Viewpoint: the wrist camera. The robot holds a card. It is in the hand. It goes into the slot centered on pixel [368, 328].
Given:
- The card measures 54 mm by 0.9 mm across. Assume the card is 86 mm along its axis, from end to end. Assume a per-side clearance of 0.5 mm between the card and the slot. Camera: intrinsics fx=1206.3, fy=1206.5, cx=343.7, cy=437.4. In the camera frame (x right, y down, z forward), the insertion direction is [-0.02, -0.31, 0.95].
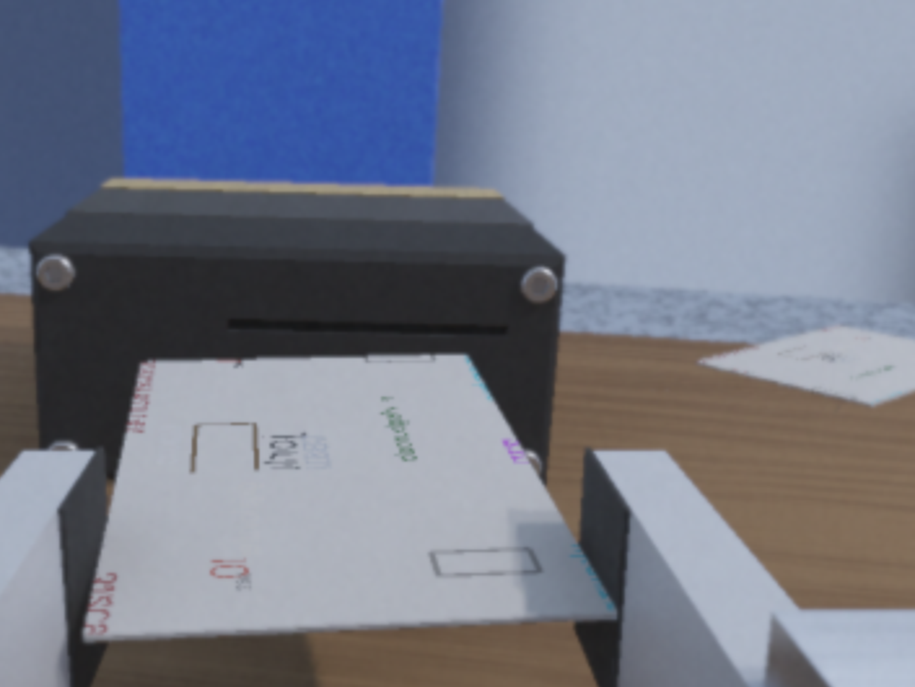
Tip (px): (305, 360)
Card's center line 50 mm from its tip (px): (328, 482)
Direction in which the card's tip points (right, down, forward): [-0.09, -0.37, 0.92]
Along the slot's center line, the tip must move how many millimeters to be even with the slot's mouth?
Can't tell exactly when looking along the axis: roughly 16 to 41 mm. A look from the side would help.
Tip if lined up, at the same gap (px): (377, 377)
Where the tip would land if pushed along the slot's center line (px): (307, 313)
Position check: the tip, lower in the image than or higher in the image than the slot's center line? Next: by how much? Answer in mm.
Higher, 3.0 mm
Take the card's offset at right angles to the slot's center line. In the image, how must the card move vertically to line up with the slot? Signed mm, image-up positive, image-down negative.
-3.0 mm
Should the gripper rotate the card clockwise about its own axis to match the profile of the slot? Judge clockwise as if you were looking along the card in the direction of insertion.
Yes
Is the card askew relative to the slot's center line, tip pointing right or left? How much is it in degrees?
Left, 4°
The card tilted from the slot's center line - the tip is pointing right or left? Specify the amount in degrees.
Left, 4°
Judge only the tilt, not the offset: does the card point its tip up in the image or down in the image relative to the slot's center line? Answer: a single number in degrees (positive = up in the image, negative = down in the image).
4
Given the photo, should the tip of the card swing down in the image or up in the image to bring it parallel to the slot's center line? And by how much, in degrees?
Down, 4°
